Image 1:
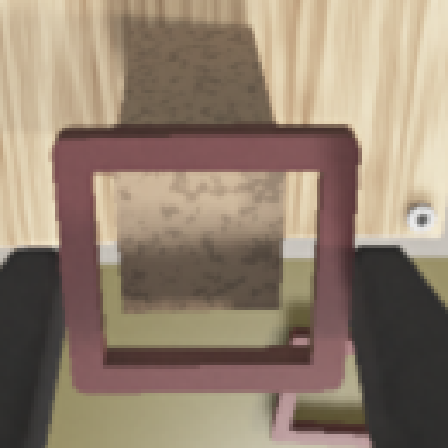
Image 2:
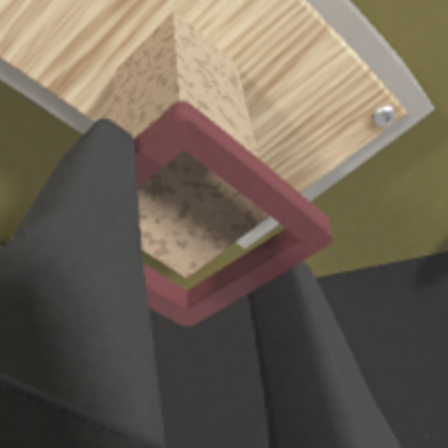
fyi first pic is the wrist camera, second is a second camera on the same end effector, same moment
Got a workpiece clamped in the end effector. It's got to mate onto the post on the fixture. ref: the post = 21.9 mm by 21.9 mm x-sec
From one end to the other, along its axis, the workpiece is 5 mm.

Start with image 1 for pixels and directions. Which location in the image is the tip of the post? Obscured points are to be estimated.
(200, 243)

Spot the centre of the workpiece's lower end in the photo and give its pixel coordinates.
(206, 256)

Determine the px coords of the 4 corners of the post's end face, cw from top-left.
(112, 171), (286, 167), (280, 309), (122, 313)

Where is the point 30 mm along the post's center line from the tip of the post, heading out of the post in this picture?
(207, 389)

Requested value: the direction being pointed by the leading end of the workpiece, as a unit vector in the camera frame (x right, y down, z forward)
[-0.01, -0.55, 0.83]

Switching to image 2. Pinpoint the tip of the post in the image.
(184, 218)

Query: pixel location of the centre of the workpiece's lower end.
(185, 220)

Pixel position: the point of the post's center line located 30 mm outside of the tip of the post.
(190, 356)

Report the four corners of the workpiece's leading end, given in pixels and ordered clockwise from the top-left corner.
(39, 222), (182, 95), (332, 220), (186, 309)

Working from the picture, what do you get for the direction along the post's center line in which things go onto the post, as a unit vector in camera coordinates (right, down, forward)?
[0.05, -0.73, 0.68]

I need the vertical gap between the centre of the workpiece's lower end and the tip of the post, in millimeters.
2 mm

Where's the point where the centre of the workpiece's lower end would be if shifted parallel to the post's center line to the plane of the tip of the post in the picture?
(185, 213)

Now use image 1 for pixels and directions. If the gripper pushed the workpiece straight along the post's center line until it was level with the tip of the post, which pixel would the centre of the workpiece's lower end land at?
(206, 249)

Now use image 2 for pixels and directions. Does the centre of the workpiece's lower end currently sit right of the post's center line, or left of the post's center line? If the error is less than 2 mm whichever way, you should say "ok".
ok

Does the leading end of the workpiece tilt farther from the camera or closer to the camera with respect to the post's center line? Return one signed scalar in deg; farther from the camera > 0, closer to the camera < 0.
-3.8

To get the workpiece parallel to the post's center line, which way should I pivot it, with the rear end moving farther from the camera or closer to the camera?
closer

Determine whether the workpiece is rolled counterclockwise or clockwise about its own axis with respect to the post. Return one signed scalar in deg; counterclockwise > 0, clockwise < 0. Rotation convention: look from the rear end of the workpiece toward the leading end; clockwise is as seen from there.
-0.2

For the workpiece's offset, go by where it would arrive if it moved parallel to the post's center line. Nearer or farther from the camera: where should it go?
farther

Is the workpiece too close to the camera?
Yes.
